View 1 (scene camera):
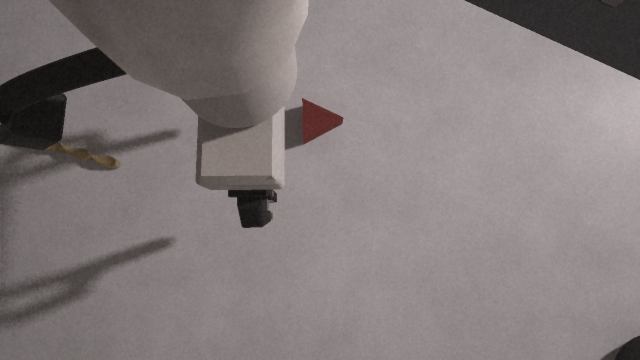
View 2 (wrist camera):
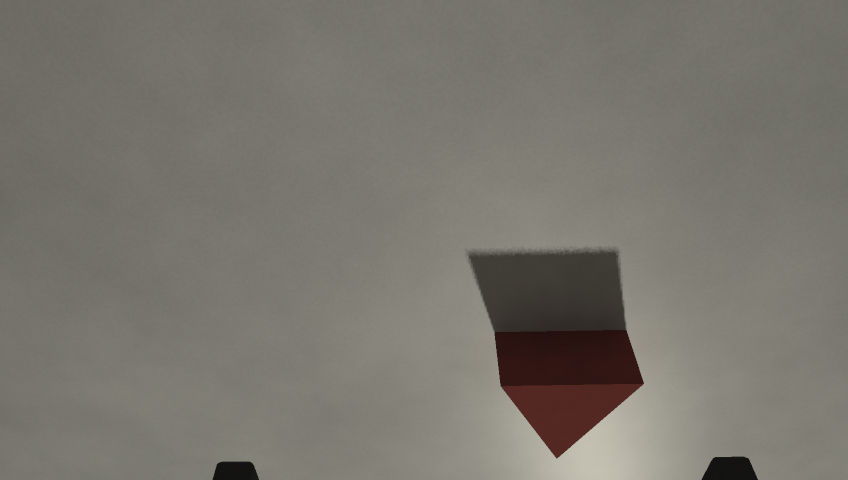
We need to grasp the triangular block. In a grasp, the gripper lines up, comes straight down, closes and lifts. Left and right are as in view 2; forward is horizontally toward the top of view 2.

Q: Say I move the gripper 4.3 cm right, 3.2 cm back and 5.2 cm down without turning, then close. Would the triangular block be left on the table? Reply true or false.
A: false
